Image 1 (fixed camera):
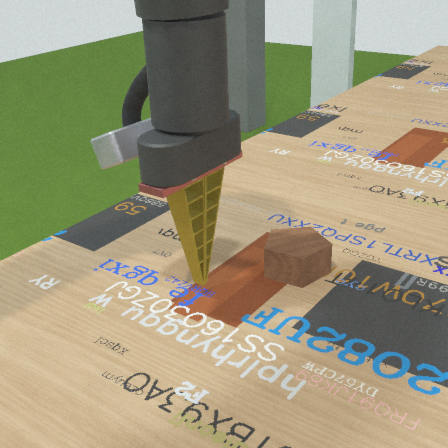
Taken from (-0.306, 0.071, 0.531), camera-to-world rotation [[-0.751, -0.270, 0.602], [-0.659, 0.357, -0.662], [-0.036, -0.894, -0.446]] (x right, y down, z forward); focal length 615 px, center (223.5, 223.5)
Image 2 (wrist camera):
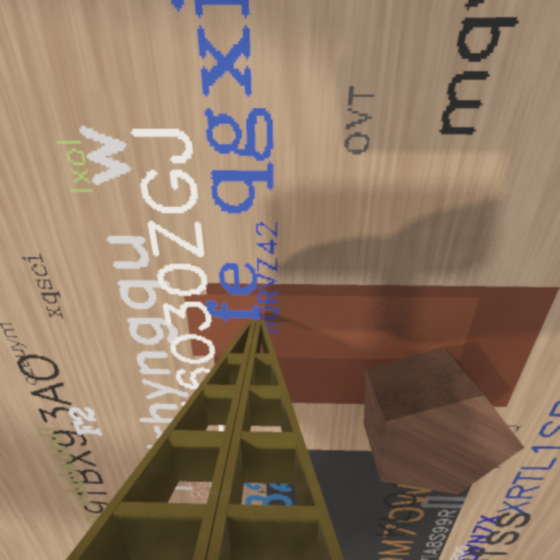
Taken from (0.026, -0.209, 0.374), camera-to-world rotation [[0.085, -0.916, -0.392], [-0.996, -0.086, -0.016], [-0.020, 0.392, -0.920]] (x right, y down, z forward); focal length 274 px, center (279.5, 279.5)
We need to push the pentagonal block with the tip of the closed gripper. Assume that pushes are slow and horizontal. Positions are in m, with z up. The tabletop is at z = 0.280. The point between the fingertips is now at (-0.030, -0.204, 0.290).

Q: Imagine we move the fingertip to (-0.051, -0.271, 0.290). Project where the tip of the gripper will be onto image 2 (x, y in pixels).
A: (423, 388)

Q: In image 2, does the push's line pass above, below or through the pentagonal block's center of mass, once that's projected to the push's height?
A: Above it

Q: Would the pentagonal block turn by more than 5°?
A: Yes.
